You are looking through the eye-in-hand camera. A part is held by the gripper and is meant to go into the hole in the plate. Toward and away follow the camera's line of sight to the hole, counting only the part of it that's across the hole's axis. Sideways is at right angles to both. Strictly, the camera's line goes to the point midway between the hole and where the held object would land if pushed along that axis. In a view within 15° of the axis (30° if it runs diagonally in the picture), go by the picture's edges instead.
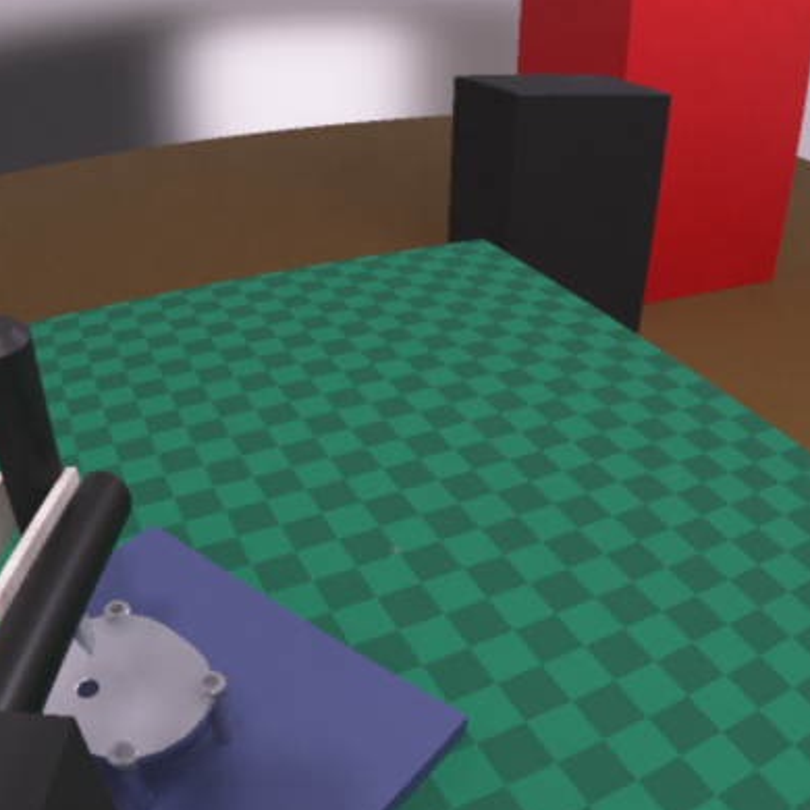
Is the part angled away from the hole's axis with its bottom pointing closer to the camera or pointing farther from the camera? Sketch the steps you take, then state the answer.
If it were straight, the part would be seen about 45° from end-on
It's seen about 37° from end-on
Its top leans 45 - 37 = 8° closer to the camera, so its bottom points farther from the camera
So: farther

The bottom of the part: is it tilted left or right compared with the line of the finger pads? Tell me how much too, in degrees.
left, 6°

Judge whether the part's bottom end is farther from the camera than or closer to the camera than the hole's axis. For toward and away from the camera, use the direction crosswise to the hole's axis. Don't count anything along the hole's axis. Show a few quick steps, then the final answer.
Bottom at [91, 655], hole at [87, 688]
Gap along the axis ≈ 14.6 mm
Pushed straight in, it lands at [107, 700]
Its miss has a component of 18.3 px closer to the camera
Scale that way ≈ 3.39 px/mm
Offset = 18.3 / 3.39 = 5.4 mm
So: closer

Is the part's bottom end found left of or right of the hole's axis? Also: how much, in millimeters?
right, 3.3 mm
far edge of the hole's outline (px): [84, 679]
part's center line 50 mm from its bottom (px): [32, 475]
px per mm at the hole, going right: 4.4
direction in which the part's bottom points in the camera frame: [-0.09, 0.76, 0.64]
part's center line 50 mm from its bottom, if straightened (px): [26, 453]
